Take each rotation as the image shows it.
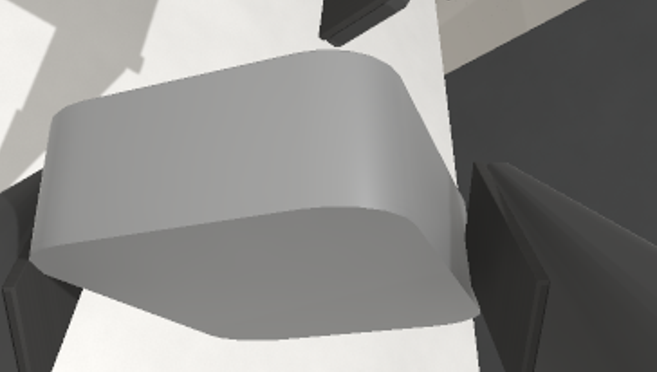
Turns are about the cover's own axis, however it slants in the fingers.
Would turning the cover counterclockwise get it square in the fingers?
no
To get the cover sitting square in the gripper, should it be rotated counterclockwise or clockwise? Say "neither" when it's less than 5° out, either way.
clockwise
